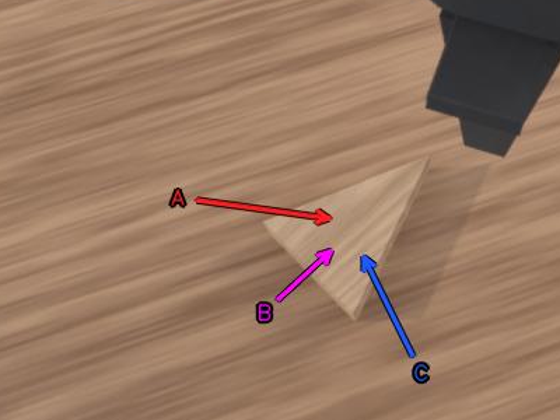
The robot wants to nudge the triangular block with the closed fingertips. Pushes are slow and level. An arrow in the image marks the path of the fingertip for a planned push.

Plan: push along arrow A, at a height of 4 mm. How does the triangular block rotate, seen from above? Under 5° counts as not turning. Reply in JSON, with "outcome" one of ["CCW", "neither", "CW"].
{"outcome": "CCW"}
